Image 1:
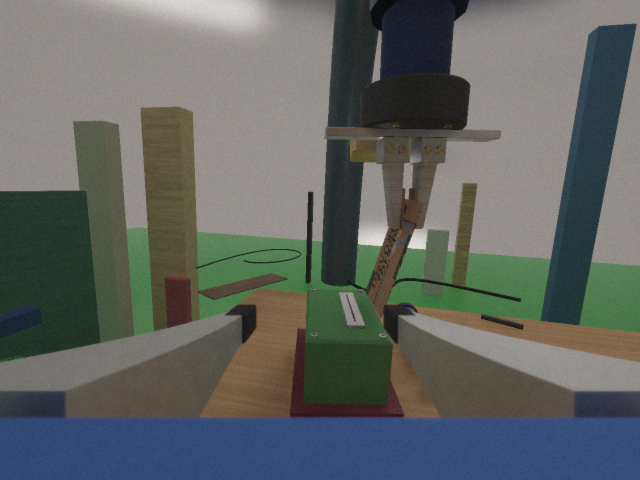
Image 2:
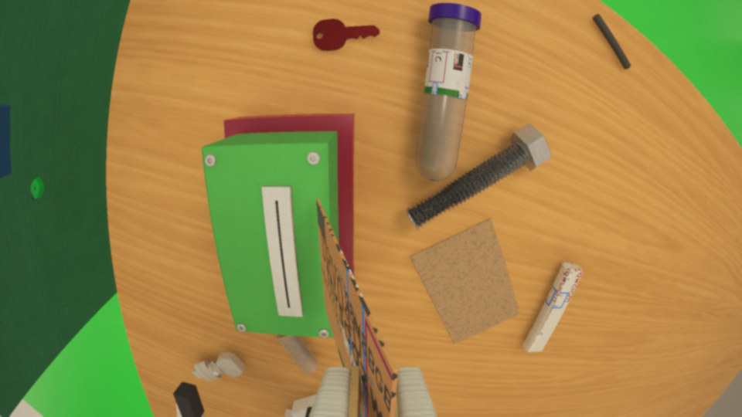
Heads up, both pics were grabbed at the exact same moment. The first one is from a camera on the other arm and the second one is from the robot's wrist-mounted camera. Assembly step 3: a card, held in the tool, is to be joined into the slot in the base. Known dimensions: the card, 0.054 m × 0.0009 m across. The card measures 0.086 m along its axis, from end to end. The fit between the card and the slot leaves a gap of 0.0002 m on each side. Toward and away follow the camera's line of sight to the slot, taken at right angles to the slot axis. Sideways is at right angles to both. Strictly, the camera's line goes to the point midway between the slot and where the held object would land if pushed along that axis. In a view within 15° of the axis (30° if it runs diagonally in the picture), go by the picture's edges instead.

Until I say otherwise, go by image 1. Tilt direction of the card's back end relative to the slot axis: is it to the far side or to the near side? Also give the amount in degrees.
Far side, 3°

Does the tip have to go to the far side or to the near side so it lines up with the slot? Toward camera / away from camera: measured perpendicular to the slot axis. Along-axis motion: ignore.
Near side

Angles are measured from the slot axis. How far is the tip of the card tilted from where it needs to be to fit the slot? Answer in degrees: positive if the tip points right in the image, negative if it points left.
-15°

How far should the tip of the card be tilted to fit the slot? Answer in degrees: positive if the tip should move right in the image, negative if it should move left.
+15°

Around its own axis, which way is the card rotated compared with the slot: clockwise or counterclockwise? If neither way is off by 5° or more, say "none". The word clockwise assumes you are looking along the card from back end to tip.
none
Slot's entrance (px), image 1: (350, 306)
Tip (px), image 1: (372, 303)
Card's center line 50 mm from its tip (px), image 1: (393, 244)
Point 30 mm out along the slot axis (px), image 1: (352, 269)
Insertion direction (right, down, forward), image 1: [-0.04, 0.98, 0.17]
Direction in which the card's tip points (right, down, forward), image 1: [-0.30, 0.94, 0.16]
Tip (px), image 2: (321, 258)
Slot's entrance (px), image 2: (282, 259)
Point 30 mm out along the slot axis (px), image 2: (264, 299)
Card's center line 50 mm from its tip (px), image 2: (348, 339)
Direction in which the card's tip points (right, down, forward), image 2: [-0.29, -0.34, 0.89]
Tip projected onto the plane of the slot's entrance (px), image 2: (322, 256)
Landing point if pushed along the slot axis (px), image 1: (372, 306)
